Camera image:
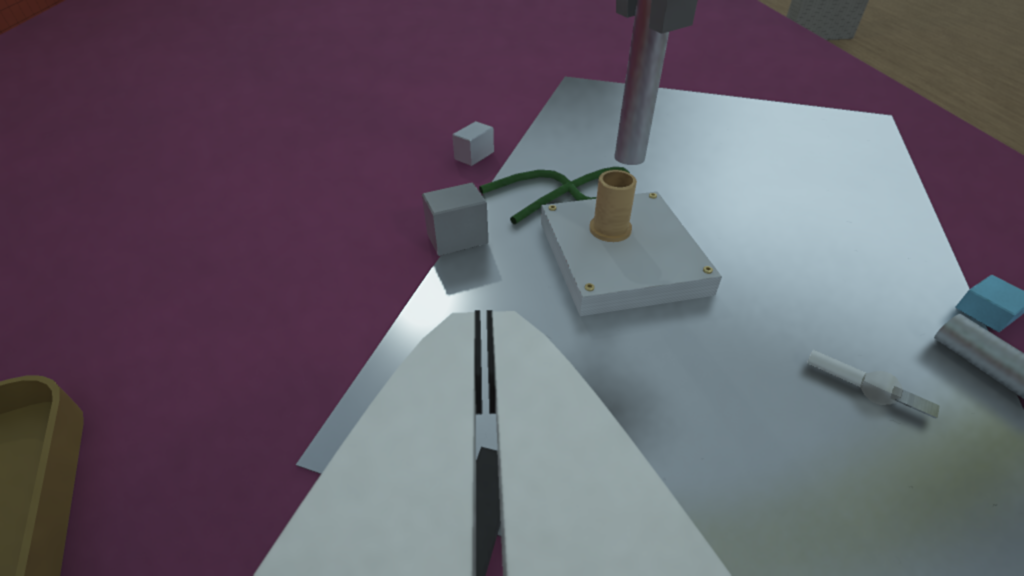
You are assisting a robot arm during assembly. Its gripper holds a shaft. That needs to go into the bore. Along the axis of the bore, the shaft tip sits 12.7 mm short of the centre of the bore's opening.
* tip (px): x=629, y=157
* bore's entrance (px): x=617, y=179
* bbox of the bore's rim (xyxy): [602, 171, 633, 187]
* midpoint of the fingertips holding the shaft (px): x=652, y=18
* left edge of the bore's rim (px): x=602, y=177
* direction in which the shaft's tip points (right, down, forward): [0.00, 0.75, 0.66]
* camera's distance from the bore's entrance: 29.2 cm
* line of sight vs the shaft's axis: 63.3°
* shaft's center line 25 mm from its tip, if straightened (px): x=637, y=111
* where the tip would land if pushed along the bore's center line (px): x=626, y=179
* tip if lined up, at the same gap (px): x=621, y=157
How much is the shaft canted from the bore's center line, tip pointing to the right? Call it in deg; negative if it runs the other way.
-0.2
